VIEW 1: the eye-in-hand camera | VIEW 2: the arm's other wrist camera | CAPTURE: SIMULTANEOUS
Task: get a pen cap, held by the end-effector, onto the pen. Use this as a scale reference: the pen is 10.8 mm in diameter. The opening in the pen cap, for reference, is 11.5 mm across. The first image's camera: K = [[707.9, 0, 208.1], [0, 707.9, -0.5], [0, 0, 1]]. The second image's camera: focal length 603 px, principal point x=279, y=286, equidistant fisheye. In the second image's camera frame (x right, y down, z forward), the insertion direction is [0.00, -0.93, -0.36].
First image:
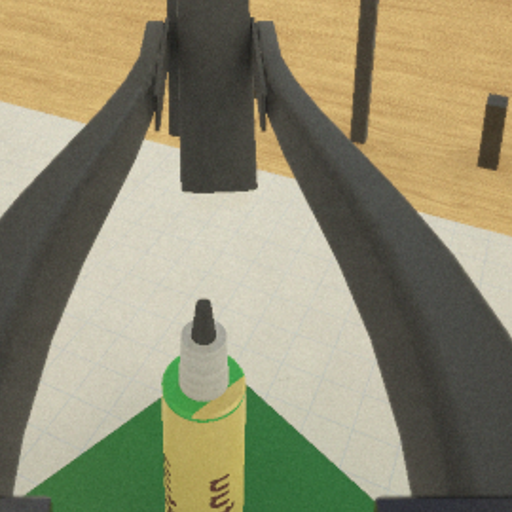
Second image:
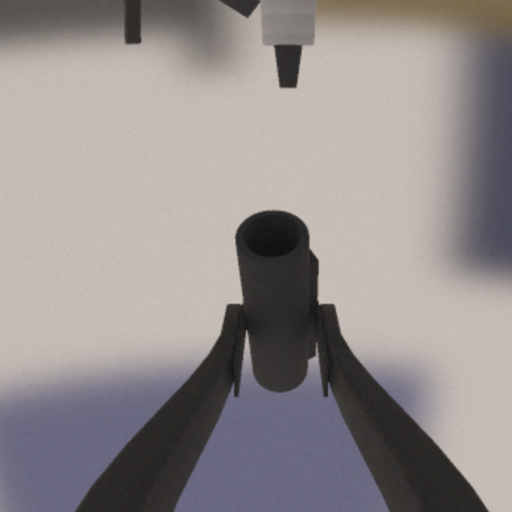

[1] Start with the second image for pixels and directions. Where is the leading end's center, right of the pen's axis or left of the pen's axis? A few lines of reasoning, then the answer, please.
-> Leading end at x=272, y=235, pen at x=288, y=88
Gap along the axis ≈ 28.8 mm
Pushed straight on, it lands at x=271, y=88
Its miss has a component of 16.4 px left
Scale that way ≈ 5.31 px/mm
Offset = 16.4 / 5.31 = 3.1 mm
Answer: left

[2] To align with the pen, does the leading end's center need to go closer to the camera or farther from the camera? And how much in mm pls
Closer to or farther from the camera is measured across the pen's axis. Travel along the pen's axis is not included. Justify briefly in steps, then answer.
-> The second image: leading end at x=272, y=235, pen at x=288, y=88
The first image: leading end at x=219, y=190, pen at x=203, y=304
Let g be the gap along the axis, d the offset away from the second image's camera, and s the offset to the right in the second image
s ≈ -3.1 mm
In the second image it looks 28.9 mm out along the axis: 1.0 g - 0.04 d = 28.9
In the first image it looks 20.1 mm out along the axis: 0.74 g + 0.68 d + 0.01 s = 20.1
Solving: g = 28.8 mm, d = -1.8 mm
Answer: 1.8 mm farther

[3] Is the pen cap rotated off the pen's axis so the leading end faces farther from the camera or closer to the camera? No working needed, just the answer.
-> closer

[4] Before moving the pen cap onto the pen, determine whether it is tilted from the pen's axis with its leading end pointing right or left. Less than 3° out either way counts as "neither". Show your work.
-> Leading end at x=272, y=235
50 mm back along its center line: x=280, y=363
If it were straight, that would be at x=273, y=443
The difference has a component of 6.3 px right
At about 4.02 px/mm, that's 6.3 / 4.02 = 1.6 mm
Its tail end leans asin(1.6 / 50) = 2° that way, so its leading end points left
Answer: neither
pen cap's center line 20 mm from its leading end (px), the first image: x=215, y=86
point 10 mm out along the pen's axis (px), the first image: x=203, y=264
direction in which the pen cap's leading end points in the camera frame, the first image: [0.03, 0.98, -0.20]
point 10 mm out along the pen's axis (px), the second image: x=288, y=139
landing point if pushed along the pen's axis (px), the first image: x=218, y=309

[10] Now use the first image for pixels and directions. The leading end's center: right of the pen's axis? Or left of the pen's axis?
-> right

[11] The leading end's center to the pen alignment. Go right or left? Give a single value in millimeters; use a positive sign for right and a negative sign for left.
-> -3.1
